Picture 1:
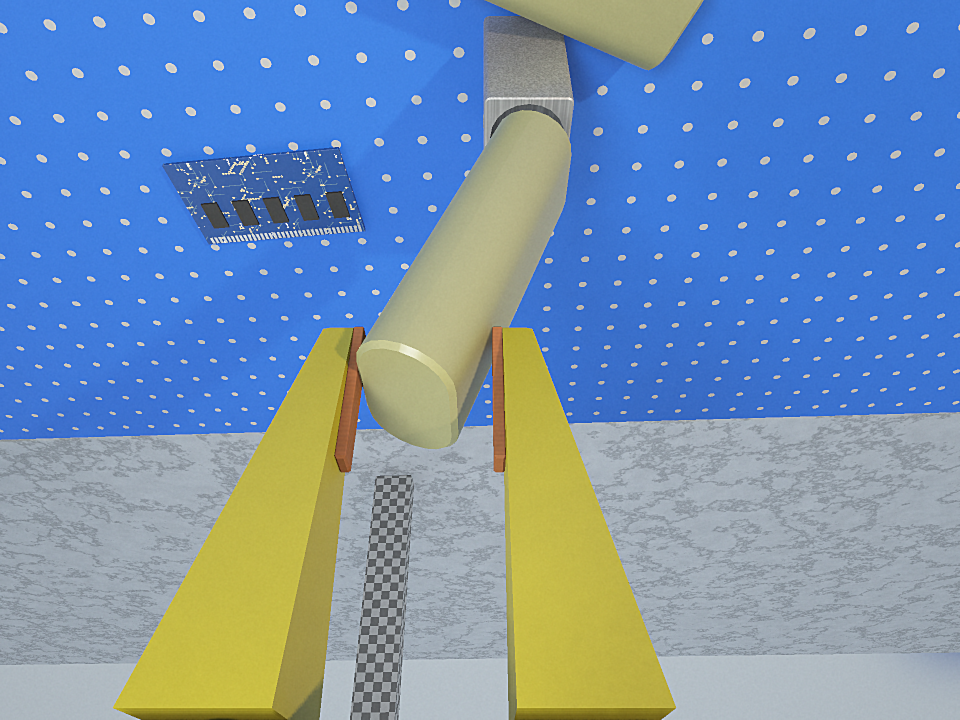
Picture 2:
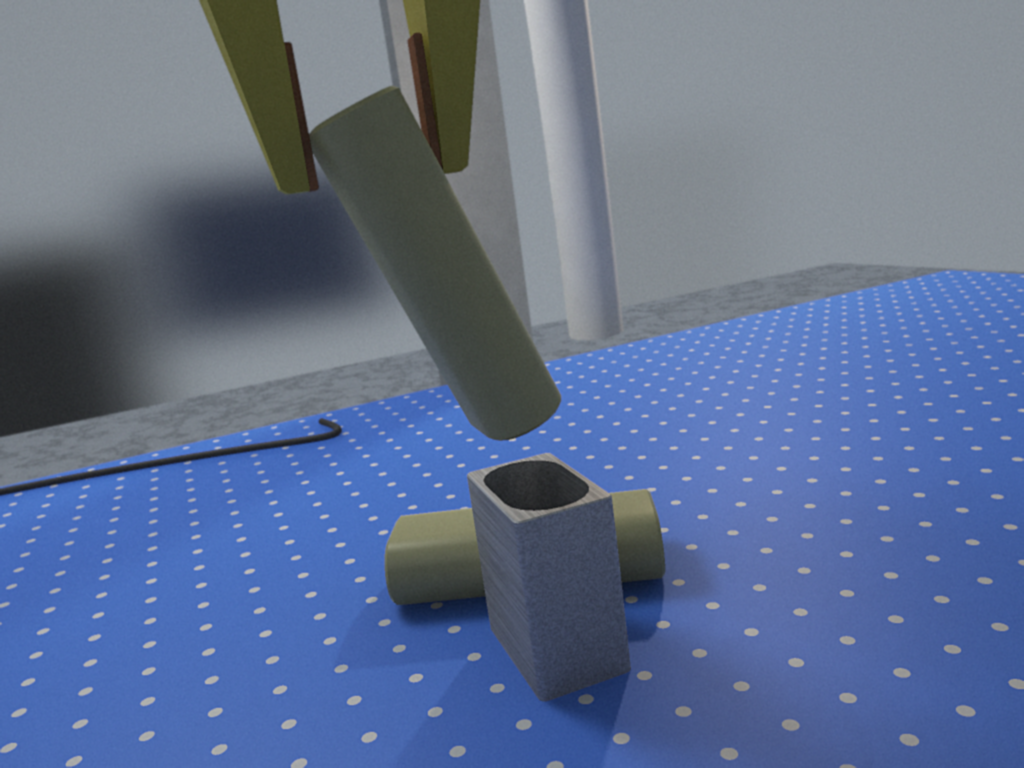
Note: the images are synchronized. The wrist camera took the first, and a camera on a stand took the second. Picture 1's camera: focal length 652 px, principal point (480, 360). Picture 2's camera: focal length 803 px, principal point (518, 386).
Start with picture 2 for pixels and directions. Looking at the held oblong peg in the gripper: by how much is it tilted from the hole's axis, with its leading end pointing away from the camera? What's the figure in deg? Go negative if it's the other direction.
6
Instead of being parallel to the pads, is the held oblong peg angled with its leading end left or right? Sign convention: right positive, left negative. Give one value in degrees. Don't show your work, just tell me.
21
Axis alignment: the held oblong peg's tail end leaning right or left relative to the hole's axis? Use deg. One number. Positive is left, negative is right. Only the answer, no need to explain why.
20
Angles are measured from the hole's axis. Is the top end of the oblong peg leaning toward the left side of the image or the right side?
Left side
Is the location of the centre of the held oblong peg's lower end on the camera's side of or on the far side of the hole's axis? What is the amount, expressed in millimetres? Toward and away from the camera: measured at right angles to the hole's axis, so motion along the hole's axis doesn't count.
far side, 9 mm
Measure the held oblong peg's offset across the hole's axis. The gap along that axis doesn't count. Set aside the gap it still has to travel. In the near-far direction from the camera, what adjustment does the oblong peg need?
Move it nearer the camera.
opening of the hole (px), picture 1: (525, 159)
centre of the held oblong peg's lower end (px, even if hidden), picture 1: (531, 168)
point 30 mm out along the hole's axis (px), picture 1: (529, 221)
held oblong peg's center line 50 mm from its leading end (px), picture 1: (470, 282)
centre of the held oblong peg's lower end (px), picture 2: (515, 412)
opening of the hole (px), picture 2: (534, 483)
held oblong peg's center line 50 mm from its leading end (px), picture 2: (427, 253)
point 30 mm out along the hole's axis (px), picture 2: (519, 377)
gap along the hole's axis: 18 mm
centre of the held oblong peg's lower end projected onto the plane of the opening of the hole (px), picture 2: (523, 472)
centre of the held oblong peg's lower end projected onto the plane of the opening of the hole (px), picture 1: (529, 132)
